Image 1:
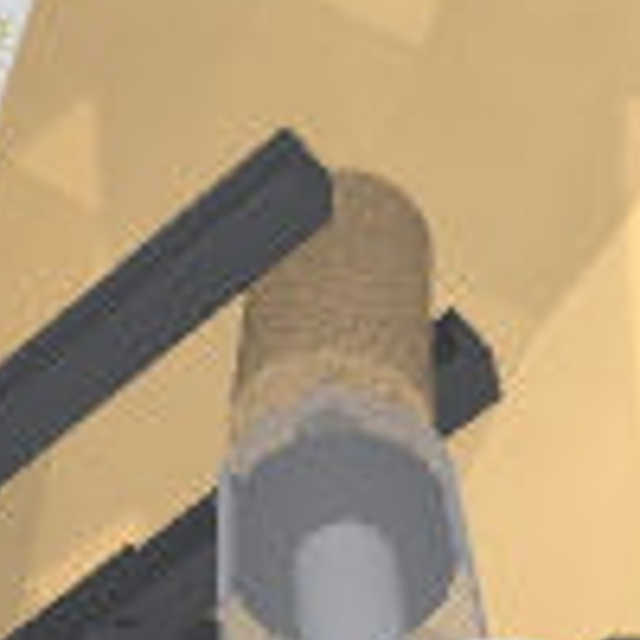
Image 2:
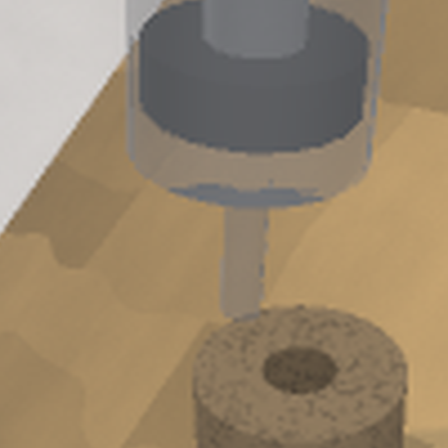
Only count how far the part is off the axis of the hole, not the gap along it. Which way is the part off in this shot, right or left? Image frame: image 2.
It's off to the left.
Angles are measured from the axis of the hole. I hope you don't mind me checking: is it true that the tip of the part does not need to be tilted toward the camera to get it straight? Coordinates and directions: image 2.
Yes
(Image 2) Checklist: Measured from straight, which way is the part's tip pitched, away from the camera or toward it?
The tip is pitched 4° toward the camera.
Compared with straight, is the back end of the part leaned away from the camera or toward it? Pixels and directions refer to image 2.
Away from the camera
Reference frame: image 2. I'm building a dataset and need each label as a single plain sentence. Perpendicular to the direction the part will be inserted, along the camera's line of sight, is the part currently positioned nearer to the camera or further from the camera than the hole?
It is positioned further from the camera.
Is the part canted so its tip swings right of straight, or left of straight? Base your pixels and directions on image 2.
Left
